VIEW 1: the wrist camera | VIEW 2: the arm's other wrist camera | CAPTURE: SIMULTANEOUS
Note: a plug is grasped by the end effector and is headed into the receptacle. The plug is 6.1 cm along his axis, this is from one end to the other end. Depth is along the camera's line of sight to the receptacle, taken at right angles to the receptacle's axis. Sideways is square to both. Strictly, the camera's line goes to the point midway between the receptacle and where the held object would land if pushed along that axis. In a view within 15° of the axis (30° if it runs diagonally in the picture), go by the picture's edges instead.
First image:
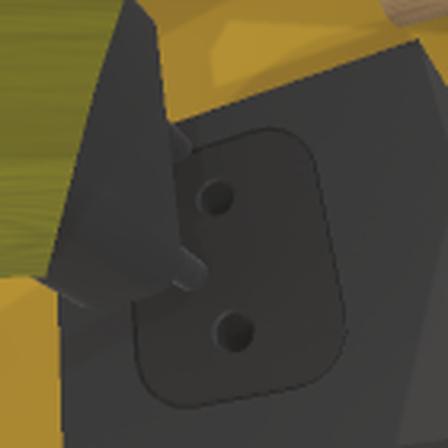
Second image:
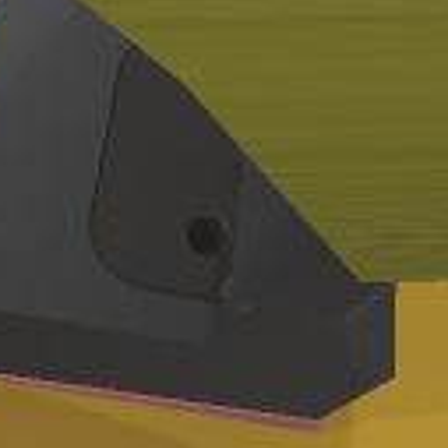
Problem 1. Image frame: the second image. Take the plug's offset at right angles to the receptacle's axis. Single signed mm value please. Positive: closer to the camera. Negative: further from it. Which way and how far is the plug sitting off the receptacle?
4.5

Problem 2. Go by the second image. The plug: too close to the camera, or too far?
Too close

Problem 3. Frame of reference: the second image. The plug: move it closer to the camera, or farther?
Farther

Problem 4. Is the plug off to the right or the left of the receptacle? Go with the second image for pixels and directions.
It's off to the right.

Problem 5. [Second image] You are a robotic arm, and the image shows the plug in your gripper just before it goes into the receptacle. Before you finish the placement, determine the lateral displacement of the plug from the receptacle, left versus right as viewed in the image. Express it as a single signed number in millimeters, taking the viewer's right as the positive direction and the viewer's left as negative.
+7.5 mm

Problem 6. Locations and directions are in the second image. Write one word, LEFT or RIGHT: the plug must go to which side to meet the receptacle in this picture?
LEFT
